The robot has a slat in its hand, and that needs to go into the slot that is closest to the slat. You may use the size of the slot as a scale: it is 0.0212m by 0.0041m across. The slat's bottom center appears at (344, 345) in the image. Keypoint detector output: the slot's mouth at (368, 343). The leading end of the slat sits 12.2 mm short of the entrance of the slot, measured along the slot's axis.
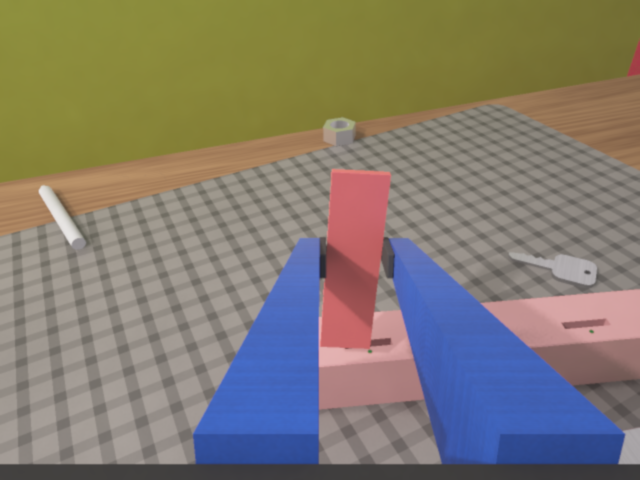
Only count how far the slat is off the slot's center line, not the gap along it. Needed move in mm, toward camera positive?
-12.2 mm

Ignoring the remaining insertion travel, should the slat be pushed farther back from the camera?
Yes.

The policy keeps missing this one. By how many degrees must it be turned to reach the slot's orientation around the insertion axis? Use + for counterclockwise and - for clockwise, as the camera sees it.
5°

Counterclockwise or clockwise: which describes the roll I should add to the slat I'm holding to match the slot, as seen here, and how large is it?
Counterclockwise, 5°.

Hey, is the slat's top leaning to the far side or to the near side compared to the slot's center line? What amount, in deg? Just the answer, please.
12° to the far side

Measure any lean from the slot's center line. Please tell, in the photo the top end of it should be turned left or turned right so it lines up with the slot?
left

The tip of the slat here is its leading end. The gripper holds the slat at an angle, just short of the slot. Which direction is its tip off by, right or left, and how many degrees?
Left, 4 degrees

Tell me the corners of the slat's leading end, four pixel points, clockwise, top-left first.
(320, 342), (369, 344), (369, 349), (320, 347)

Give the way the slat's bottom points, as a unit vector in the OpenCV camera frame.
[-0.05, 0.90, 0.44]

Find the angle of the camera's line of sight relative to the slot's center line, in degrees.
41

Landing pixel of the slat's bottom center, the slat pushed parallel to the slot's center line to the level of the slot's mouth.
(344, 364)

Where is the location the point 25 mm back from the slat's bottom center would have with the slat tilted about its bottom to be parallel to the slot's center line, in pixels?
(344, 302)

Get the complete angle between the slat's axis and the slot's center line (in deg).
13
